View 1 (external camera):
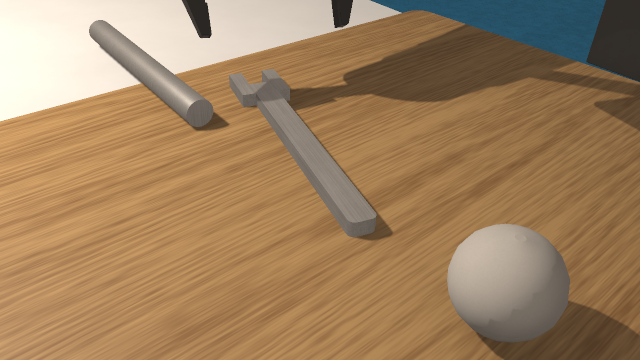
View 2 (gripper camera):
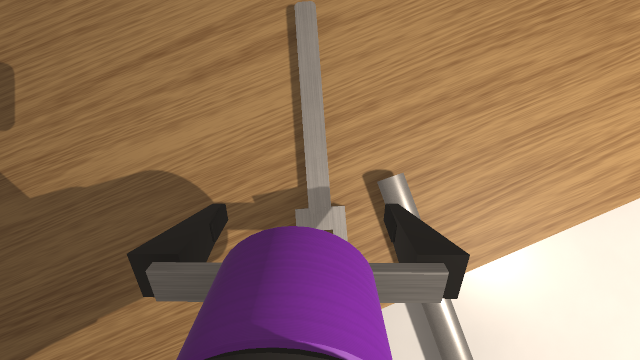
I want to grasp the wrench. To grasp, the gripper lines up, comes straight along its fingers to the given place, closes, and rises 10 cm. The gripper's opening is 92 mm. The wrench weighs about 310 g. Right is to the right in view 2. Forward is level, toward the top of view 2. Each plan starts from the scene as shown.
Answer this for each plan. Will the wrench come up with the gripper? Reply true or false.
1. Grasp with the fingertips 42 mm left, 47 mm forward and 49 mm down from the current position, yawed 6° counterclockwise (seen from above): false
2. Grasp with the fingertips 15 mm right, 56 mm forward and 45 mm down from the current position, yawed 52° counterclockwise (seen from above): false
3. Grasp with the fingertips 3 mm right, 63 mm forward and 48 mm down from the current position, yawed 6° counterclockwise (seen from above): true
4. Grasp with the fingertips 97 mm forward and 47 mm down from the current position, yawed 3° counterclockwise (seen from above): true
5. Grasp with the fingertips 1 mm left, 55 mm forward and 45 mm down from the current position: true
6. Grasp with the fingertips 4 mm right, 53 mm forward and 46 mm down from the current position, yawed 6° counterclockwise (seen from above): true
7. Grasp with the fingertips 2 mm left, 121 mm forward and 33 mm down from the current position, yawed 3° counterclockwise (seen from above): false
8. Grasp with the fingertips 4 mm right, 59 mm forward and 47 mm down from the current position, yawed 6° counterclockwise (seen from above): true
